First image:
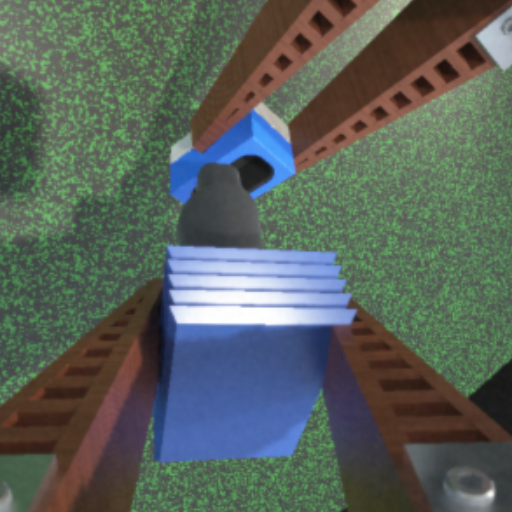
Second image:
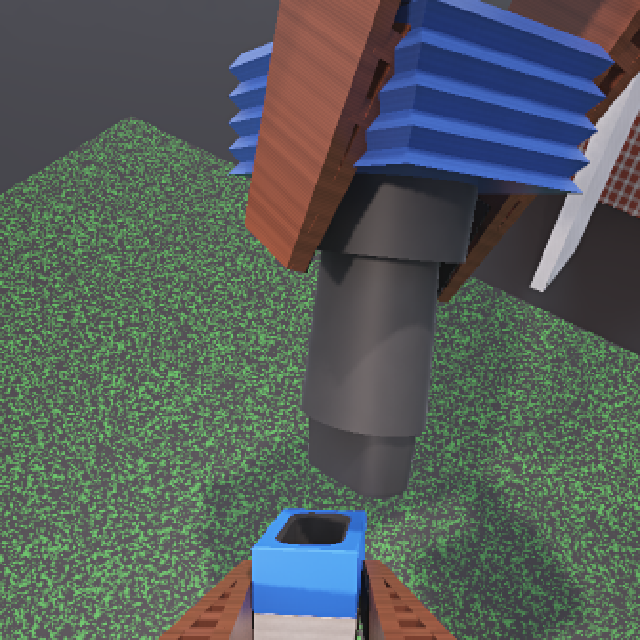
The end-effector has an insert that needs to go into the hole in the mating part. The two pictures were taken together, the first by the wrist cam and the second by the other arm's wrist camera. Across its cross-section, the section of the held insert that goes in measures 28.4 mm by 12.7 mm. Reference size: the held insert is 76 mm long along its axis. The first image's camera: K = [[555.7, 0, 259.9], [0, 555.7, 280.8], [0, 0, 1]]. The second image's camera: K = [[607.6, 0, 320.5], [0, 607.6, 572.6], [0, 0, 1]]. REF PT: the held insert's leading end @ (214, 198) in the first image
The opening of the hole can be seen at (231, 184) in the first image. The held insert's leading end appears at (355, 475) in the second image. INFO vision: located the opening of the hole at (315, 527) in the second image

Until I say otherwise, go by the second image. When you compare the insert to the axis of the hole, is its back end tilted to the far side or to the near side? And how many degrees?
10 degrees to the near side

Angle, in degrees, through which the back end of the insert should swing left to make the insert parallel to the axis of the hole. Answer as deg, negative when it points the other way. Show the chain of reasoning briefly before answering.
Tip at (355, 475)
50 mm back along its center line: (382, 225)
If it were straight, that would be at (360, 230)
The difference has a component of 19.2 px right
At about 5.09 px/mm, that's 19.2 / 5.09 = 3.8 mm
Its back end leans asin(3.8 / 50) = 4° that way, so its tip points left
So: +4

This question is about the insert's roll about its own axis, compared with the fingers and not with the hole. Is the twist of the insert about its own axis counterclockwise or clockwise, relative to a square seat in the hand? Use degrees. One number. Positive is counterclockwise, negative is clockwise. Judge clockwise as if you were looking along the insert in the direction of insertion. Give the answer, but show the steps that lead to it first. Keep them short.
Across its tip, its midline runs from (332, 478) to (376, 472)
Square in the fingers, that would run from (336, 480) to (373, 470)
So it's rolled about 11° clockwise
So: -11

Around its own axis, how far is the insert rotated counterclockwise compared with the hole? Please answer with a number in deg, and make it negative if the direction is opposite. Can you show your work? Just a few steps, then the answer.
Across its tip, its midline runs from (332, 478) to (376, 472)
Matched to the hole, that would run from (328, 472) to (381, 478)
So it's rolled about 39° counterclockwise
So: +39

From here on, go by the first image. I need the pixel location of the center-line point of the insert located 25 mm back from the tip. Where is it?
(221, 251)

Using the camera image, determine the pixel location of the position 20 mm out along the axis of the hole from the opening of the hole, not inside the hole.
(234, 229)

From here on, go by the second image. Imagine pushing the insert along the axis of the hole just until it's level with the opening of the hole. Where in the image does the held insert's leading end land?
(353, 528)

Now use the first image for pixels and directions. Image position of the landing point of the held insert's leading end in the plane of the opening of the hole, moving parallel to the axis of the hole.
(213, 171)
